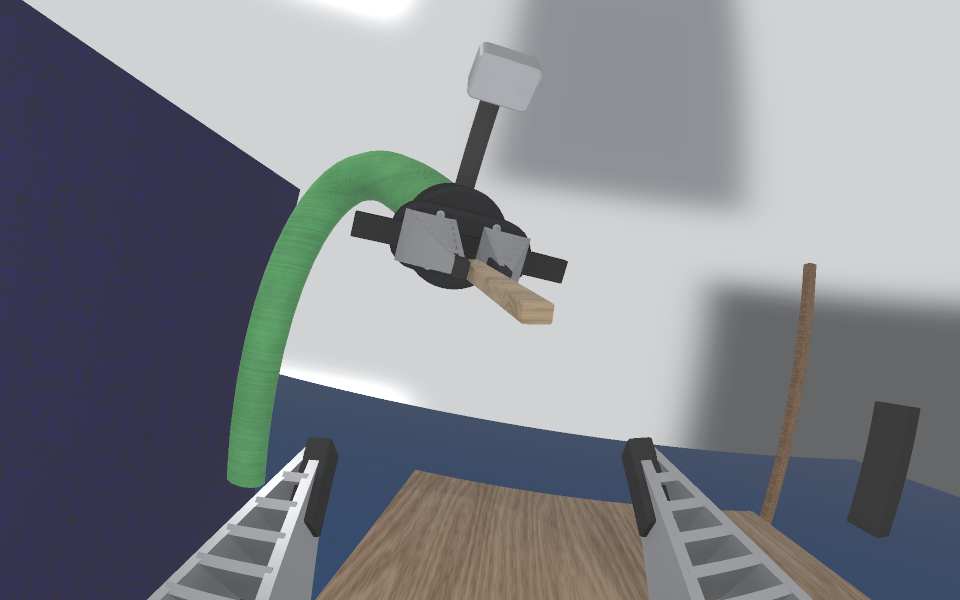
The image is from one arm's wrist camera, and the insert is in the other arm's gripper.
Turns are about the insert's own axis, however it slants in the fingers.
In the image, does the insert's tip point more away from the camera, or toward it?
toward

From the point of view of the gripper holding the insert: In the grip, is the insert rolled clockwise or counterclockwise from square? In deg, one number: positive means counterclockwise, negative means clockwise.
-9

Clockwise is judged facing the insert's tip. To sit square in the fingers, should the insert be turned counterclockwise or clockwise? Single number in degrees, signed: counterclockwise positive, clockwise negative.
-9
